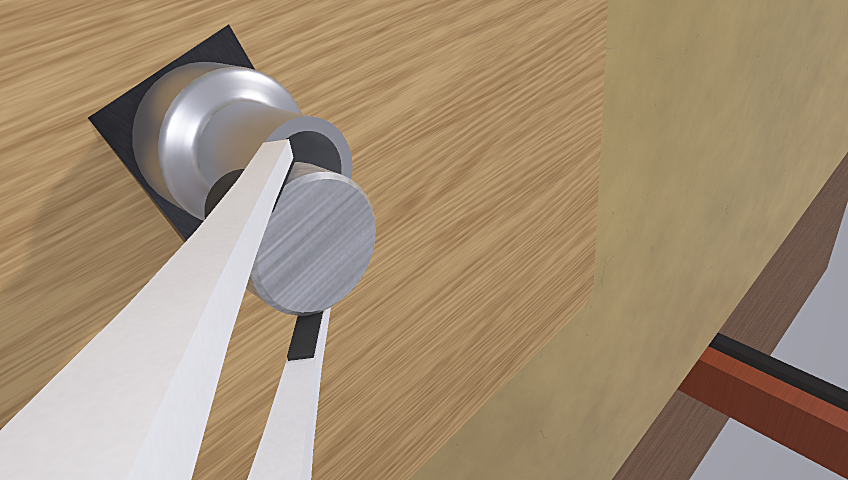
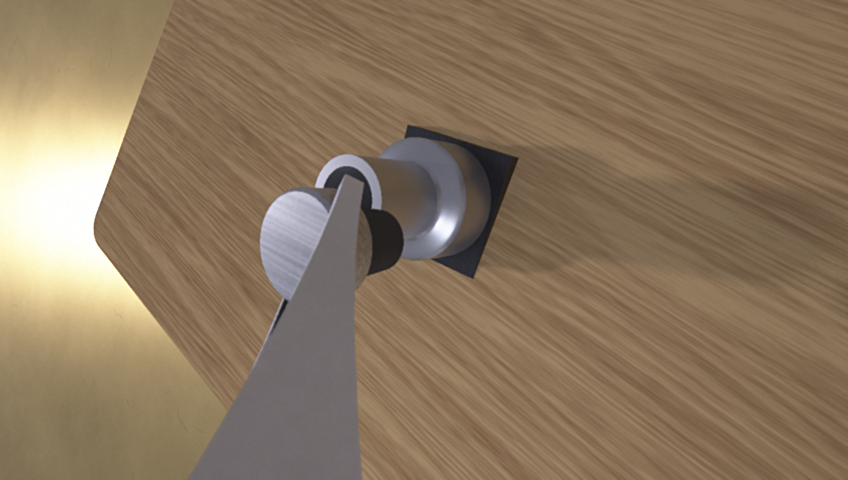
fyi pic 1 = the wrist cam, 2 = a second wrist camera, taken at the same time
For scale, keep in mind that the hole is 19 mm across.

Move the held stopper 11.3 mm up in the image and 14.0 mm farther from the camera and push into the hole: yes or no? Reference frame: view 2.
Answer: Yes. It's already straight, so go ahead.
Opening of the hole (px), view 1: (306, 173)
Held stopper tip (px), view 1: (242, 207)
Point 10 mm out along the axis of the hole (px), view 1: (331, 182)
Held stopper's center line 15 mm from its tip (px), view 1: (280, 226)
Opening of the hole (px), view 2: (346, 199)
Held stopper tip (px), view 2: (378, 240)
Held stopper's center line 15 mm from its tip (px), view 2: (339, 243)
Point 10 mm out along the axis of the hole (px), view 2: (320, 199)
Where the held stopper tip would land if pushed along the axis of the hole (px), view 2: (387, 239)
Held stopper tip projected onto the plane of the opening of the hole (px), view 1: (233, 203)
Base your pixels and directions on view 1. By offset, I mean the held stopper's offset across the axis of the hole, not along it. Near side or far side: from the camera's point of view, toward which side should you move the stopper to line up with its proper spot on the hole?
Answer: Far side
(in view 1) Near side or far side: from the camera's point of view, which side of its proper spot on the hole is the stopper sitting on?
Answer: Near side
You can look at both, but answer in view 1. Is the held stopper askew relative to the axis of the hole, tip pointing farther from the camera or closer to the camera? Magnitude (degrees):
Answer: 1 degree closer
